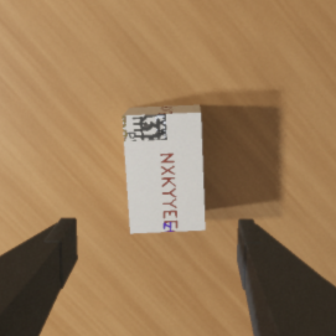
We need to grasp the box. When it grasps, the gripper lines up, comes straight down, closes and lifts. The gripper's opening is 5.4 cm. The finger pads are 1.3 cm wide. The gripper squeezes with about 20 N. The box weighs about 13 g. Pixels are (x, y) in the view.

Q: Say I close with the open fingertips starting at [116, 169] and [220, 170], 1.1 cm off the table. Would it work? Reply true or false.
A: true
